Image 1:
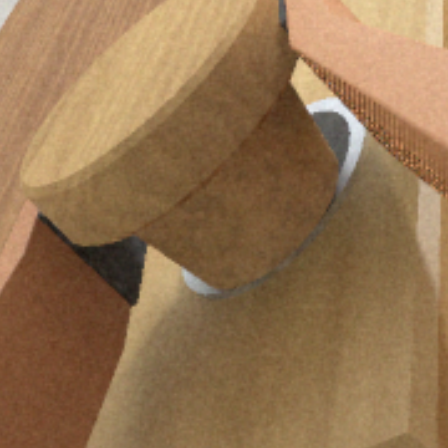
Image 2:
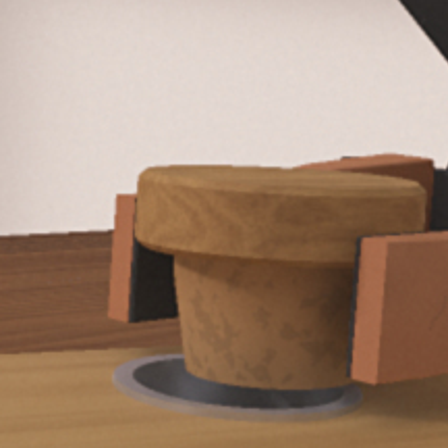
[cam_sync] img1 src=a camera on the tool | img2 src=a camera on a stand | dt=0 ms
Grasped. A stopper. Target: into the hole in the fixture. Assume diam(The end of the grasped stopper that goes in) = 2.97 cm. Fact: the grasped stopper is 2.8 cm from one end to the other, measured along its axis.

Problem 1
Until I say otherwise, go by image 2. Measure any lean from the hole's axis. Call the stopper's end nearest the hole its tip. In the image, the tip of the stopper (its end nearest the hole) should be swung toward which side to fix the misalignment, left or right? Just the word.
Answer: left

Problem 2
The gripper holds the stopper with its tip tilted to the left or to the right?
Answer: The tip is tilted to the right.

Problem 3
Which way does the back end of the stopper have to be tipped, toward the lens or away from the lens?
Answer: Toward the lens

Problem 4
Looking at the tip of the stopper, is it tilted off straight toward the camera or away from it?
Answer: Toward

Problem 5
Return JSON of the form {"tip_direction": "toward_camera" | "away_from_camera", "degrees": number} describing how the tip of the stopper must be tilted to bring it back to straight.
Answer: {"tip_direction": "away_from_camera", "degrees": 2}

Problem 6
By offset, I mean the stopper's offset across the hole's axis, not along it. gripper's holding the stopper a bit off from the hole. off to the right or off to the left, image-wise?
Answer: to the right

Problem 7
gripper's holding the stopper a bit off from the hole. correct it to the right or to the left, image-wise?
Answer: to the left

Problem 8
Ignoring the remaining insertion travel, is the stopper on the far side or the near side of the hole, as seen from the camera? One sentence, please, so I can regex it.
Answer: It is on the far side.
